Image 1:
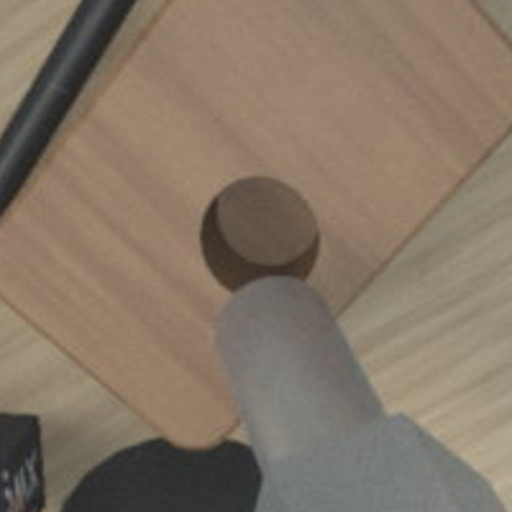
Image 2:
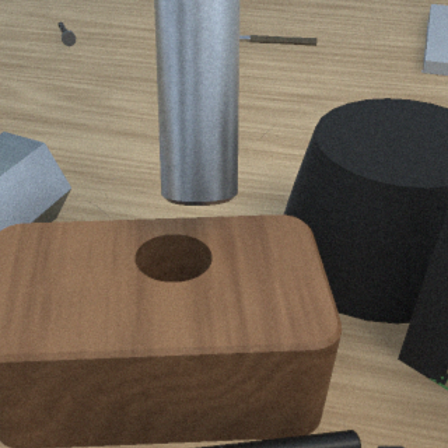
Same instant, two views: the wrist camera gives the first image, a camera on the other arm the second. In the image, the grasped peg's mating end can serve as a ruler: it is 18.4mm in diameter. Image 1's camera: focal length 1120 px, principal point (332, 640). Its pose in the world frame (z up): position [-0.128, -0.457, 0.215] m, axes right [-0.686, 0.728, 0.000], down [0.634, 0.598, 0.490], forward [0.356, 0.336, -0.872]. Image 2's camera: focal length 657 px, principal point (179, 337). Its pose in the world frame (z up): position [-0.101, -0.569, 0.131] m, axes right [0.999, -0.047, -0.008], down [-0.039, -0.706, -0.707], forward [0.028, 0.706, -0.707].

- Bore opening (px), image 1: (259, 240)
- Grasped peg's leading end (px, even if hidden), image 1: (272, 329)
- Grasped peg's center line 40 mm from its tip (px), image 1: (340, 477)
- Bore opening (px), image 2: (173, 257)
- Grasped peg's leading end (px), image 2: (199, 198)
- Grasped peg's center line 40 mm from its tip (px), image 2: (197, 13)
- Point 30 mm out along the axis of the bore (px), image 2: (171, 143)
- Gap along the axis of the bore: 10 mm
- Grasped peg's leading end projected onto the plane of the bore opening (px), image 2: (198, 233)
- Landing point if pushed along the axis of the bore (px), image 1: (275, 313)
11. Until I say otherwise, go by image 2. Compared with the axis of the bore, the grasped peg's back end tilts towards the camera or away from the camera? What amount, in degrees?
Away, 20.5 degrees
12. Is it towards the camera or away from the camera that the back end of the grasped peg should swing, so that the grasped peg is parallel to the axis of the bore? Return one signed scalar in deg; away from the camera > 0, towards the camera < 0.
-20.5
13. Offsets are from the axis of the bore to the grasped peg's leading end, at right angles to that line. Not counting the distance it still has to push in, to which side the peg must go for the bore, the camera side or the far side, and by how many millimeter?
To the camera side, 10 mm.
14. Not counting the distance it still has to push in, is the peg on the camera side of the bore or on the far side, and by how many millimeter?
On the far side, 10 mm.
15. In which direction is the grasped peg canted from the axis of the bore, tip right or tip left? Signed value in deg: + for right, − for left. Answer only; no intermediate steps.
1.2
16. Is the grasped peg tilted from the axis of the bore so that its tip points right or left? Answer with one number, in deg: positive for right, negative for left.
1.2
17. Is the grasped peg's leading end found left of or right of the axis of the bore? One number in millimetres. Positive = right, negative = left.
6
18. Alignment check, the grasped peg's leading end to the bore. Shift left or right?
Left
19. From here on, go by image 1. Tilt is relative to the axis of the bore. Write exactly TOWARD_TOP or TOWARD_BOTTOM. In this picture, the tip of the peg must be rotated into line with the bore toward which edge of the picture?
TOWARD_BOTTOM
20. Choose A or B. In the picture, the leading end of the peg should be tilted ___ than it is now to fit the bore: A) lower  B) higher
A
